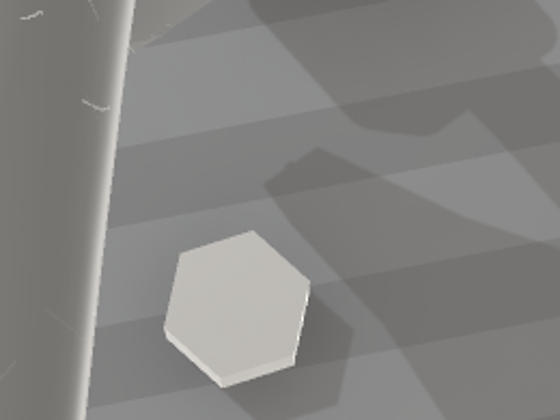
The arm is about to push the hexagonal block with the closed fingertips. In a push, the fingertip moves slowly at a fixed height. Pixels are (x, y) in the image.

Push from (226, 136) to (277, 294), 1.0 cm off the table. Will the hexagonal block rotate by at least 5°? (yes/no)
yes
